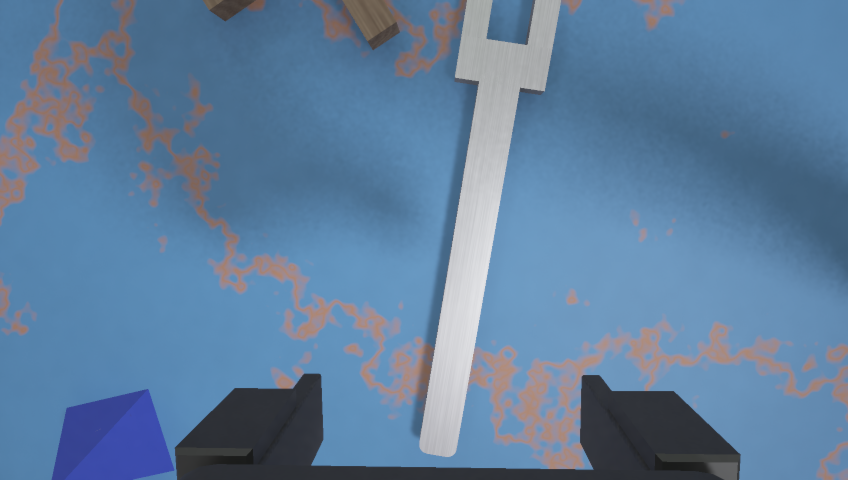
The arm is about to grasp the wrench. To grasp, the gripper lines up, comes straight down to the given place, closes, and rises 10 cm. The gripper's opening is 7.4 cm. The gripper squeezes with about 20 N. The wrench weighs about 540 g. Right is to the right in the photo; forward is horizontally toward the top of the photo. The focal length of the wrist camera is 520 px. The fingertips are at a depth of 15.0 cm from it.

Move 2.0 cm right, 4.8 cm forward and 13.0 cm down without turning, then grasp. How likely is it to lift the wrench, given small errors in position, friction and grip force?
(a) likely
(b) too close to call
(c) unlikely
b

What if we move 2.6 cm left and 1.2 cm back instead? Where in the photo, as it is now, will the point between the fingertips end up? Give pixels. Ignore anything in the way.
(359, 443)

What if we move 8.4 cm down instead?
(449, 325)
